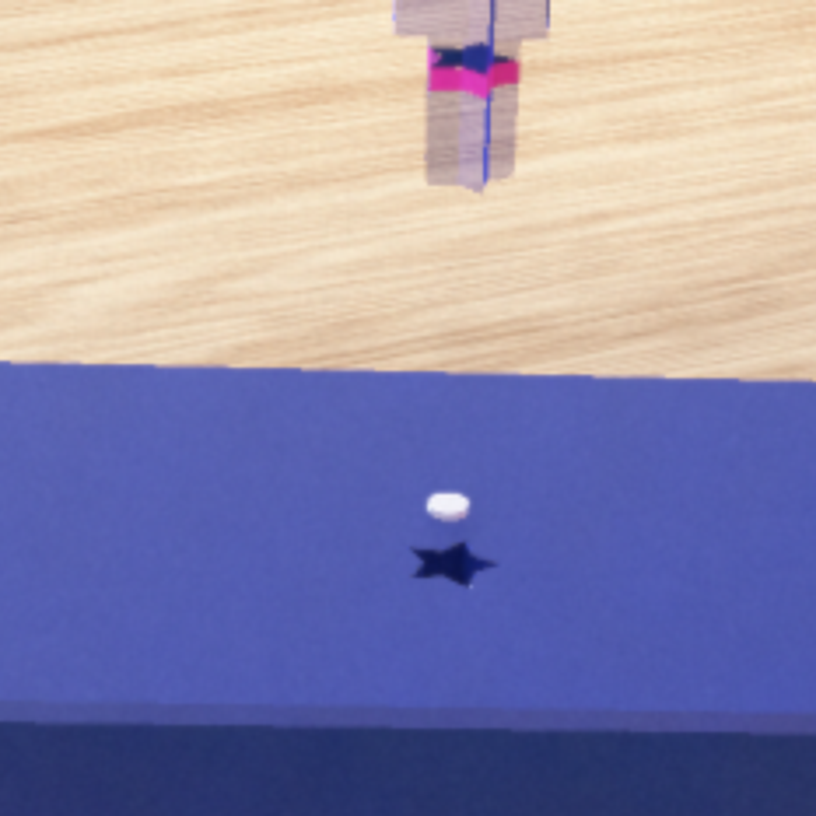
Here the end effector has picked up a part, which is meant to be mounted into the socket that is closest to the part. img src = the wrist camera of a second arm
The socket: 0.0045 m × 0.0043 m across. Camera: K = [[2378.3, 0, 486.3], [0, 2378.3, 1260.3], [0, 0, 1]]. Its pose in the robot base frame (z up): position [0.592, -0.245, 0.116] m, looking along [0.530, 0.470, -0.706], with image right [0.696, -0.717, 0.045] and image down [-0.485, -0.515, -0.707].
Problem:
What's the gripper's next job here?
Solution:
It's lined up and straight, so push it straight in.

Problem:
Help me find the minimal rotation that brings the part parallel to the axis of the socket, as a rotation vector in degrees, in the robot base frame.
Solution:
[0, 0, 0]

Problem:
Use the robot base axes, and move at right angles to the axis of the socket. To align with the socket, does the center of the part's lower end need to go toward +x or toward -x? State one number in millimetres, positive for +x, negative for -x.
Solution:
-0.1

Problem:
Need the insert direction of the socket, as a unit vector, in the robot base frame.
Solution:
[0.00, 0.00, -1.00]

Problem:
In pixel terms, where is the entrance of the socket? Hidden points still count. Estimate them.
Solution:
(451,562)

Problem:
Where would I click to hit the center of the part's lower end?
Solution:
(464,175)

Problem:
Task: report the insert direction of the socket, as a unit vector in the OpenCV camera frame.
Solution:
[-0.04, 0.71, 0.71]

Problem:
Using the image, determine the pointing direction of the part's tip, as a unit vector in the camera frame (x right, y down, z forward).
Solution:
[-0.04, 0.70, 0.71]

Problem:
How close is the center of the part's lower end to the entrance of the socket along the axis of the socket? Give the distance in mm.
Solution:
18.0 mm

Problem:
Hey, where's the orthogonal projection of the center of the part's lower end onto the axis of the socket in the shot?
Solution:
(466,177)

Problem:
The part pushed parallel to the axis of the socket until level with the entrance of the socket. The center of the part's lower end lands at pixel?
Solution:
(450,561)

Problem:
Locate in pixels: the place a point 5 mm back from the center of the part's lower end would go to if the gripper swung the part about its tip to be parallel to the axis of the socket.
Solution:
(469,51)
